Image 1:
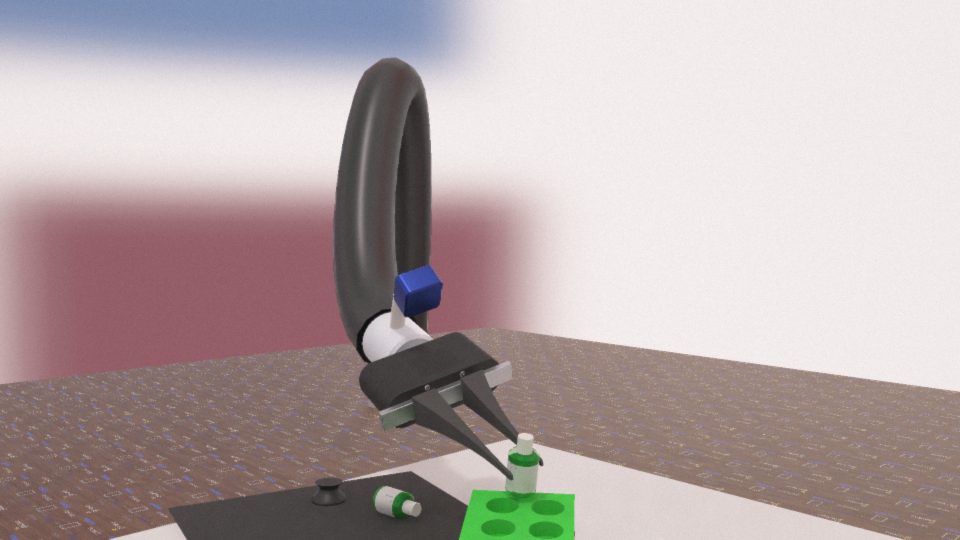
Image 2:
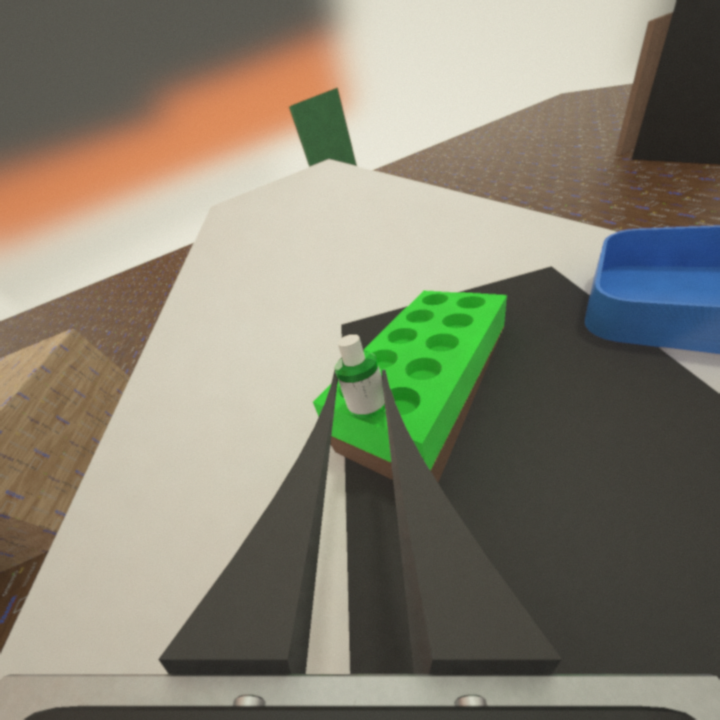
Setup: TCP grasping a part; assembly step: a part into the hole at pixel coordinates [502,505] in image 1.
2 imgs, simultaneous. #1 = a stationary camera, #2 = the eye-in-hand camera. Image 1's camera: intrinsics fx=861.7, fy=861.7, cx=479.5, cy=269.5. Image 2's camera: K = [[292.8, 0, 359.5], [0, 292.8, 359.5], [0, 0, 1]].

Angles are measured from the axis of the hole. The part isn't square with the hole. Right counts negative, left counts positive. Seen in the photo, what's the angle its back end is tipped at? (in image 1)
-5°

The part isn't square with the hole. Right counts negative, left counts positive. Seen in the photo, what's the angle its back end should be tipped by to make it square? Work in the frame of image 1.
5°

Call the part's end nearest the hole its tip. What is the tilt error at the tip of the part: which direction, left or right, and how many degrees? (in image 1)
Left, 5°

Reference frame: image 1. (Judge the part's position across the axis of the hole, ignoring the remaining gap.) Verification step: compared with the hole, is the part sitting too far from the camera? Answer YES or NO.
YES

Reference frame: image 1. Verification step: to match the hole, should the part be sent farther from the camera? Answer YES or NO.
NO

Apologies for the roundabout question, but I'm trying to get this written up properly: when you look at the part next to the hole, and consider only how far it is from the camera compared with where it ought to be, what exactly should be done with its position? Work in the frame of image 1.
Move it closer to the camera

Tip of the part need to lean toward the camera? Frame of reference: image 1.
Yes

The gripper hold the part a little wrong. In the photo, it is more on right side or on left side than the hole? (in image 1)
Right side

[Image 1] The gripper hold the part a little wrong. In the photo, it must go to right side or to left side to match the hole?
Left side

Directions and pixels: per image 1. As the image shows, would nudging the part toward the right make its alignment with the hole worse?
Yes
